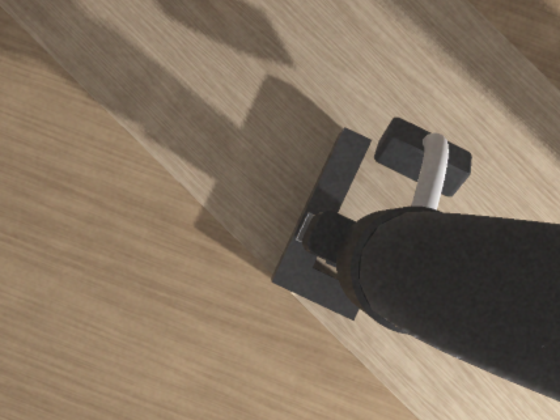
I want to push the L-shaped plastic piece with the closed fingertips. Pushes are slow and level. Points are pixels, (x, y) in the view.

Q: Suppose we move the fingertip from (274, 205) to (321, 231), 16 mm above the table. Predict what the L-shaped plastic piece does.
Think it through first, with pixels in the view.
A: In the view, it goes mostly right.
The center of mass is at (322, 232).
The push's line passes through the center of mass.
Pushing right, through the center of mass, slides it with almost no turn.
Answer: It slides along with almost no turn.
